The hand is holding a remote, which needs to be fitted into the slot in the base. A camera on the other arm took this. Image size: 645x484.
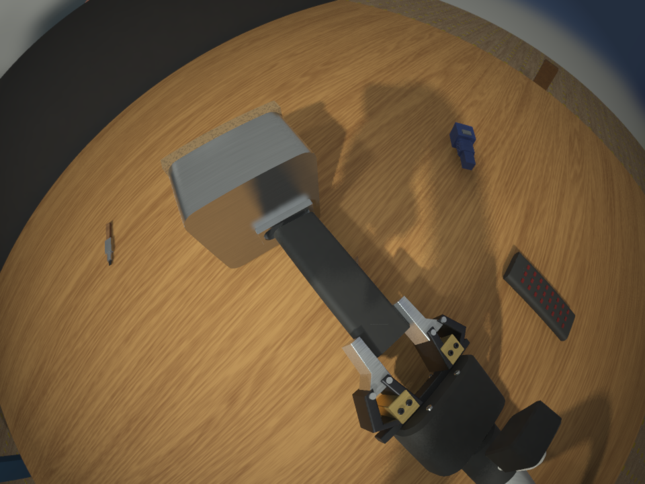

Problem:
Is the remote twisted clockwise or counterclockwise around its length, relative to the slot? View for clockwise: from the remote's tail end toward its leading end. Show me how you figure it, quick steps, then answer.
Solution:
Across its leading end, its midline runs from [274, 234] to [312, 214]
Matched to the slot, that would run from [274, 237] to [312, 211]
So it's rolled about 16° clockwise
=> Clockwise

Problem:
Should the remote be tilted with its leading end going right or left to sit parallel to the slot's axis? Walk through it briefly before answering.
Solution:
Leading end at [293, 224]
50 mm back along its center line: [331, 270]
If it were straight, that would be at [326, 274]
The difference has a component of 6.3 px right
At about 1.33 px/mm, that's 6.3 / 1.33 = 4.7 mm
Its tail end leans asin(4.7 / 50) = 5° that way, so its leading end points left
=> Right

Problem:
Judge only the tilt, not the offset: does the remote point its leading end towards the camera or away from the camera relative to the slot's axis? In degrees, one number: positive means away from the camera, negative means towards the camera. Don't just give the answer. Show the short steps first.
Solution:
If it were straight, the remote would be seen about 64° from end-on
It's seen about 64° from end-on
Its tail end leans 64 - 64 = 0°
=> 0

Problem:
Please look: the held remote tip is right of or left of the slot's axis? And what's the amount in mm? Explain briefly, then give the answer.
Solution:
Leading end at [293, 224], slot at [287, 225]
Gap along the axis ≈ 2.3 mm
Pushed straight in, it lands at [292, 221]
Its miss has a component of 5.8 px right
Scale that way ≈ 1.22 px/mm
Offset = 5.8 / 1.22 = 4.8 mm
=> Right, 4.8 mm

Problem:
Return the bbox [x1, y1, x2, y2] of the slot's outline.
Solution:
[265, 210, 310, 239]

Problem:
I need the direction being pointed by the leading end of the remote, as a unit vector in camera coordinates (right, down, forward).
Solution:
[-0.61, -0.73, 0.32]

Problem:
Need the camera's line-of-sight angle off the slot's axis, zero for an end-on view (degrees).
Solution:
63°
